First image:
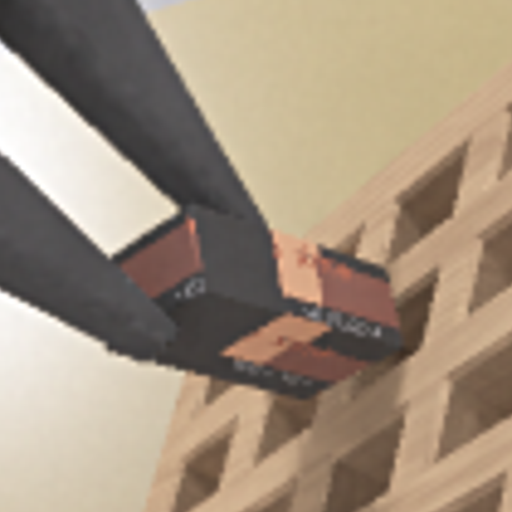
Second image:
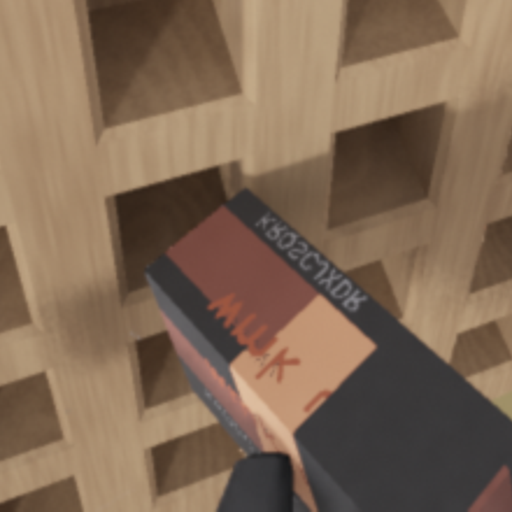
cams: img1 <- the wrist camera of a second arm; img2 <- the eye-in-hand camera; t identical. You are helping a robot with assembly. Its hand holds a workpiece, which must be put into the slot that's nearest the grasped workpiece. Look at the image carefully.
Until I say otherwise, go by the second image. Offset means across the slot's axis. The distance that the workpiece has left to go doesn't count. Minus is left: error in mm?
1.9 mm
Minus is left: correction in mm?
-1.9 mm
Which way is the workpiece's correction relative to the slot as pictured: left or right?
Left
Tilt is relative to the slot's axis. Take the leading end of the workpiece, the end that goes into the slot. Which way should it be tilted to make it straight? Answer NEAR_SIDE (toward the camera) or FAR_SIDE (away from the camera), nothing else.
NEAR_SIDE
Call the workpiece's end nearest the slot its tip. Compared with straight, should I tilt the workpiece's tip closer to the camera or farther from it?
Closer to the camera.
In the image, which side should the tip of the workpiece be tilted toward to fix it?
Right
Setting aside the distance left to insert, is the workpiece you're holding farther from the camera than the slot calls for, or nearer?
Farther
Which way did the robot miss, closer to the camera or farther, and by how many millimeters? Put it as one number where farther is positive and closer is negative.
+2.7 mm
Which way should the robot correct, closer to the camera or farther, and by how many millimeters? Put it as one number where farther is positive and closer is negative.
-2.7 mm
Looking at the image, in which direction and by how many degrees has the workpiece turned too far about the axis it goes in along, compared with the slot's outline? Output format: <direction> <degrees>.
counterclockwise 7
